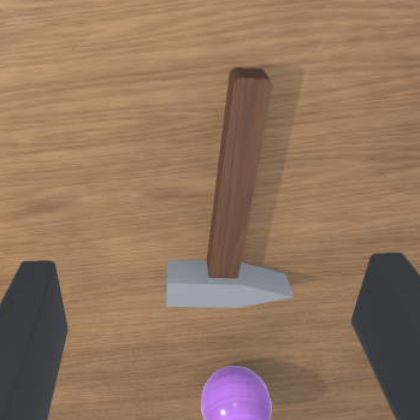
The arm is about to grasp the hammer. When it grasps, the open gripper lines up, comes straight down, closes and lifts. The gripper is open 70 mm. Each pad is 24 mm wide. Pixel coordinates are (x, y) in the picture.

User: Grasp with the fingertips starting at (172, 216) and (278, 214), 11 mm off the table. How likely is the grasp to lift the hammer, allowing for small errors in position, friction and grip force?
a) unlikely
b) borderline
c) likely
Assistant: c
